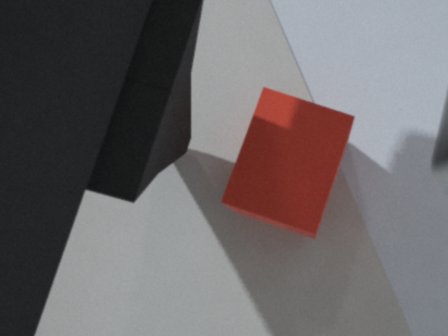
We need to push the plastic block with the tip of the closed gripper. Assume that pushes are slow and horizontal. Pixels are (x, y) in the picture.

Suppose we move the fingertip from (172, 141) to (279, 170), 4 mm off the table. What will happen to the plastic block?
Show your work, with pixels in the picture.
In the picture, it goes mostly right.
The center of mass is at (291, 168). Projected to the push's height, it's at (292, 173).
The push's line passes through the center of mass.
Pushing right, through the center of mass, slides it with almost no turn.
Answer: It slides along with almost no turn.
